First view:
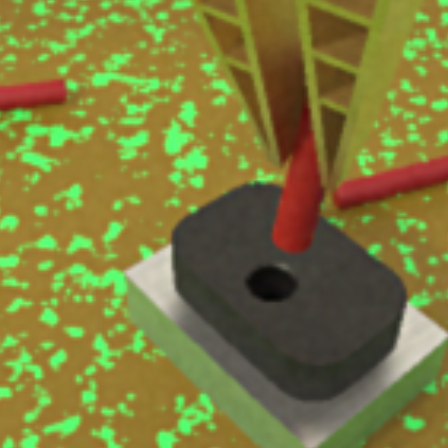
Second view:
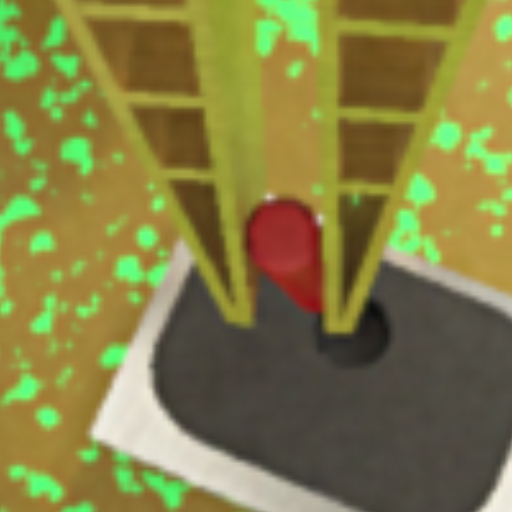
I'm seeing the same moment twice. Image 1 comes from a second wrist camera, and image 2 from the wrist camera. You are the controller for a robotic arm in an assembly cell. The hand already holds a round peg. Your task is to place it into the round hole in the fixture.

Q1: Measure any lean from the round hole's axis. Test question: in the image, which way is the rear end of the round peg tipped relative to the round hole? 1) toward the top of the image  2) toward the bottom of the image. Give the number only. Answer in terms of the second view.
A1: 2
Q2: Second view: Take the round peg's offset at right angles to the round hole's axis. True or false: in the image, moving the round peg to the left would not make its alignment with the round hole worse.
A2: False
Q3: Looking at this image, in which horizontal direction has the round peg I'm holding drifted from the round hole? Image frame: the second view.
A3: To the left.
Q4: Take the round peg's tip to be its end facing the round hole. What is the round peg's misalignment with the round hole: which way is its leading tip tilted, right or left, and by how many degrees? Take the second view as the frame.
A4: Right, 5 degrees
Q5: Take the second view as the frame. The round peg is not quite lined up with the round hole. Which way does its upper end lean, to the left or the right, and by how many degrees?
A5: To the left, 5°
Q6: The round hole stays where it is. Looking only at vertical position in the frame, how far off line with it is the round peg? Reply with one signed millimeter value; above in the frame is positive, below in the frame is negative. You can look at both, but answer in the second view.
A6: +2.8 mm
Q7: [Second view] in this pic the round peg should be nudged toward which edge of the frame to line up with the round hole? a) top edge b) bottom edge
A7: b
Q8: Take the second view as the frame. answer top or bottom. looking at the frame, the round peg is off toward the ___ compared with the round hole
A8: top
